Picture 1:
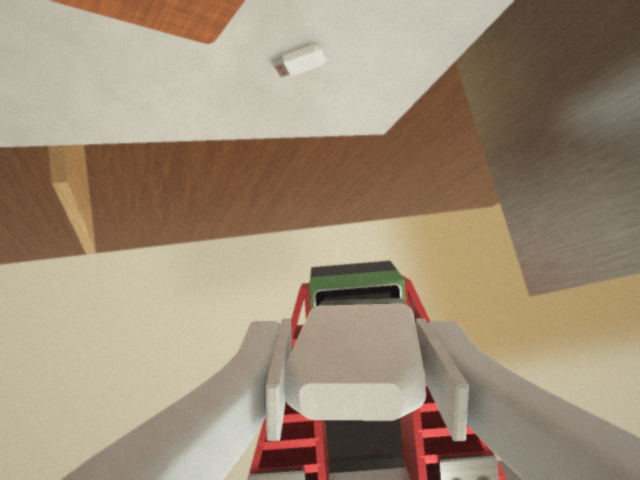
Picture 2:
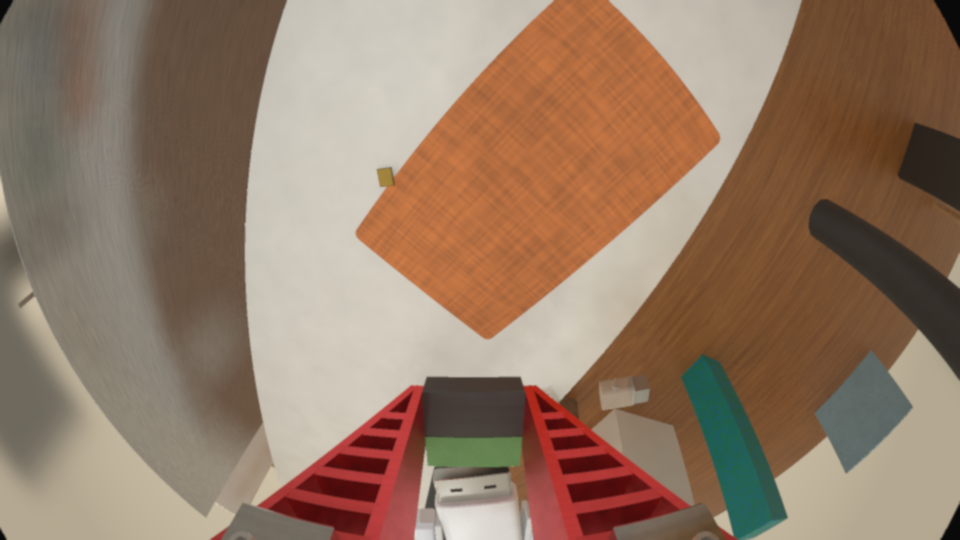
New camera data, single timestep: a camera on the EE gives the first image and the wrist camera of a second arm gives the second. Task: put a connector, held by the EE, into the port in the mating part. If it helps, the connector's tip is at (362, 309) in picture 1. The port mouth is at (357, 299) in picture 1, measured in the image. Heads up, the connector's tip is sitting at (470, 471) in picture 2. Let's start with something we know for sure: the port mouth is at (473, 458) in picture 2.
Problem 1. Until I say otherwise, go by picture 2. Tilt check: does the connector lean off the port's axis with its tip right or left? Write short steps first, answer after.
Tip at (470, 471)
30 mm back along its center line: (482, 527)
If it were straight, that would be at (471, 526)
The difference has a component of 11.2 px right
At about 2.74 px/mm, that's 11.2 / 2.74 = 4.1 mm
Its back end leans asin(4.1 / 30) = 8° that way, so its tip points left
Answer: left
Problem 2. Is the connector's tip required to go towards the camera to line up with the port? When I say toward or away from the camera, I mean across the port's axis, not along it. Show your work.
Picture 2: tip at (470, 471), port at (473, 458)
Picture 1: tip at (362, 309), port at (357, 299)
Let g be the gap along the axis, d the offset away from picture 2's camera, and s the offset to the right in picture 2
s ≈ -0.9 mm
In picture 2 it looks 4.4 mm out along the axis: 0.77 g - 0.64 d = 4.4
In picture 1 it looks 3.2 mm out along the axis: 0.29 g - 0.94 d - 0.19 s = 3.2
Solving: g = 4.1 mm, d = -2.0 mm
Answer: no
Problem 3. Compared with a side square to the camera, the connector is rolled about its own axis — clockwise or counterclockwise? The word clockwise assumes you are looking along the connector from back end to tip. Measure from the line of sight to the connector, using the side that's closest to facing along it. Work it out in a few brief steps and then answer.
Across its tip, its midline runs from (433, 474) to (509, 466)
Square to the camera, that would run from (432, 477) to (508, 463)
So it's rolled about 7° counterclockwise
Answer: counterclockwise
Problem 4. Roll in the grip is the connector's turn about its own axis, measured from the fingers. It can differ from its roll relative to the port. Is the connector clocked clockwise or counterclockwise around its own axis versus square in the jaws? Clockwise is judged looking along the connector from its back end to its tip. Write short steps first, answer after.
Across its tip, its midline runs from (433, 474) to (509, 466)
Square in the fingers, that would run from (432, 476) to (508, 464)
So it's rolled about 4° counterclockwise
Answer: counterclockwise
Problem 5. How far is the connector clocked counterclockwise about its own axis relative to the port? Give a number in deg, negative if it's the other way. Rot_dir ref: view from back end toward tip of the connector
-1
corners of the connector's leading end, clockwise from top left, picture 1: (319, 300), (405, 297), (406, 318), (321, 320)
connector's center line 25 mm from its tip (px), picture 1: (357, 345)
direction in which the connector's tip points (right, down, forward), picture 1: [0.14, -0.19, 0.97]
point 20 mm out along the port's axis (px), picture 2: (473, 499)
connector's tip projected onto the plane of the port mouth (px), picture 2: (470, 461)
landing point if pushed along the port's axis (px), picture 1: (361, 305)
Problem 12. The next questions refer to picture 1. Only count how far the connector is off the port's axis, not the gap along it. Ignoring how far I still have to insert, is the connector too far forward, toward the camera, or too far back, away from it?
It's too far back.
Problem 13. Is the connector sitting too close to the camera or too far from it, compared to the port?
Too far
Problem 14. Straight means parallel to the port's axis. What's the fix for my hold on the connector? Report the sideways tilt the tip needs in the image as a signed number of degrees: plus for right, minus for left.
-8°
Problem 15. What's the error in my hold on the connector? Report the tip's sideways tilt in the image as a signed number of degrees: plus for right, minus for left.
8°
